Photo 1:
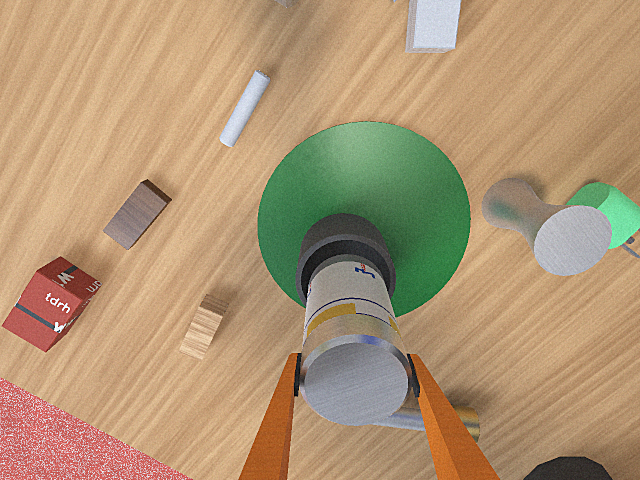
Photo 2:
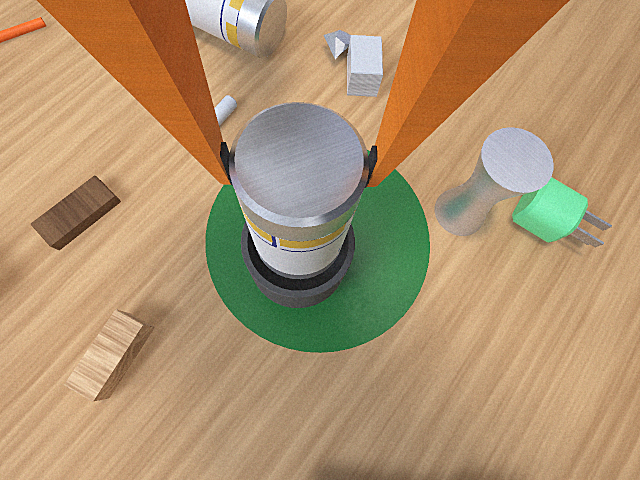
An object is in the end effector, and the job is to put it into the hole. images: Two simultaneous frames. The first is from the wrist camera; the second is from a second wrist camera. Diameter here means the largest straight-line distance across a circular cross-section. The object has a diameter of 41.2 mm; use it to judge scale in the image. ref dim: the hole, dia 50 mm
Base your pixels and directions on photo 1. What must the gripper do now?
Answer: It's lined up and straight, so push it straight in.
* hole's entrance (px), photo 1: (345, 281)
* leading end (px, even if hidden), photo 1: (346, 287)
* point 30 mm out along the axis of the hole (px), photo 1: (348, 309)
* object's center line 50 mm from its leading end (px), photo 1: (351, 343)
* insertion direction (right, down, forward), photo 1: [0.02, -0.35, 0.94]
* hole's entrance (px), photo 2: (298, 240)
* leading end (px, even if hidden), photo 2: (298, 237)
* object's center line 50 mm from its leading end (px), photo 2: (299, 194)
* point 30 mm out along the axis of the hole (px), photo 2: (298, 218)
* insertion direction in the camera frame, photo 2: [-0.06, 0.30, 0.95]
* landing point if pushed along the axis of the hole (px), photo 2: (298, 241)
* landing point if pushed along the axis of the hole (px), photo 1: (345, 282)
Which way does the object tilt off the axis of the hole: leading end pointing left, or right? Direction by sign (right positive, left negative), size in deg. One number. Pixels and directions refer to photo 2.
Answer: 0.0
